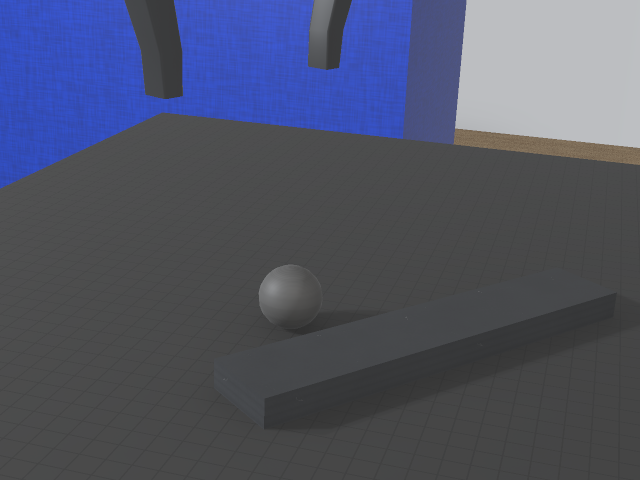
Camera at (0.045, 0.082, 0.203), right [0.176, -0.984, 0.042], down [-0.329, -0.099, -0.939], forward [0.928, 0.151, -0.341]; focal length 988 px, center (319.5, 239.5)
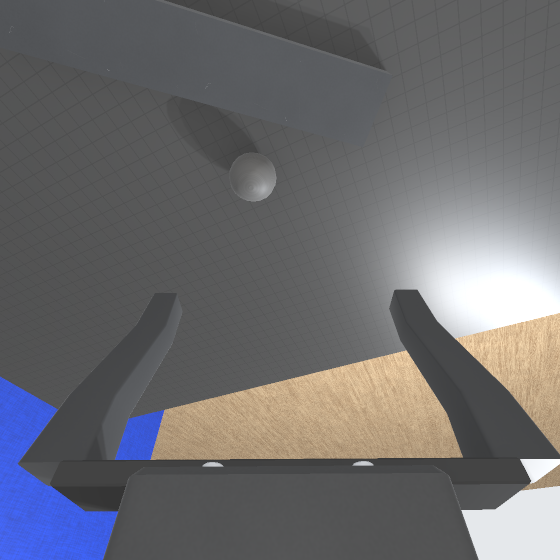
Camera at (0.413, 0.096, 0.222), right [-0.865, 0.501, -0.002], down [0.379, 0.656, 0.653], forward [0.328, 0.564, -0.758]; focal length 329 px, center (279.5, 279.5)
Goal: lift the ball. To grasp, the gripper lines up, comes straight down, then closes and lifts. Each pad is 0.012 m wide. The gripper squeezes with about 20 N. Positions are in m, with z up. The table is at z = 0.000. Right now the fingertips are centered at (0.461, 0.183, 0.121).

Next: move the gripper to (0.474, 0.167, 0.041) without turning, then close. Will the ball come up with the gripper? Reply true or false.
false
